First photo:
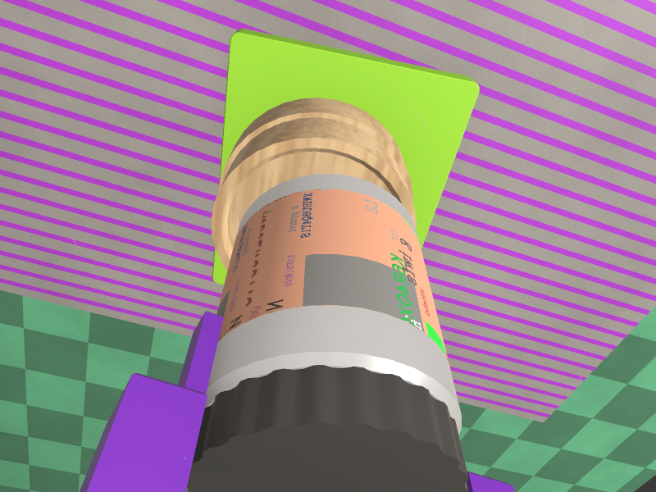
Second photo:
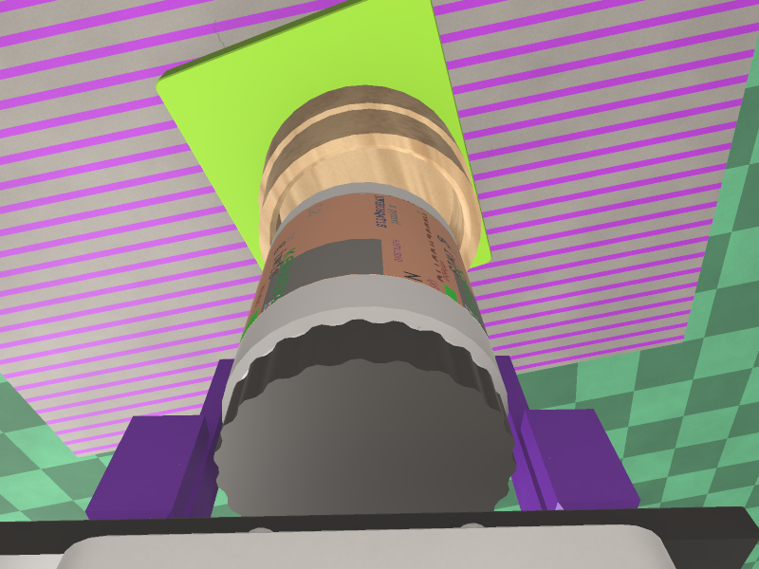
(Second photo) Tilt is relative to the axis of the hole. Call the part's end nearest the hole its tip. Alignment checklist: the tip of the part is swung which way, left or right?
right

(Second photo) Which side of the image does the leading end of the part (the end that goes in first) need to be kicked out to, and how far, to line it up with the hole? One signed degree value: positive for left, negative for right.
3°

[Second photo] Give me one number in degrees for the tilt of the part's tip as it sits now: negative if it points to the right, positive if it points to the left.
-3°

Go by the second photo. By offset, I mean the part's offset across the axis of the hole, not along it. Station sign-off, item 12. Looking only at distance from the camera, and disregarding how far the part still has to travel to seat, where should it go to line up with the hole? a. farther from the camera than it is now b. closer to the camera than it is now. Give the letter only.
b

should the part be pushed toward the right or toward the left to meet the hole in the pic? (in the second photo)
toward the right

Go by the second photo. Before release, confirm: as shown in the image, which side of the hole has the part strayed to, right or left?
Left

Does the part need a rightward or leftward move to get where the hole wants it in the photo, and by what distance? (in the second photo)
Rightward, 4 mm

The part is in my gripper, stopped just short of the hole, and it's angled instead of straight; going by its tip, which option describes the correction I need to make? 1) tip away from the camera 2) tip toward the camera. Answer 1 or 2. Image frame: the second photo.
2
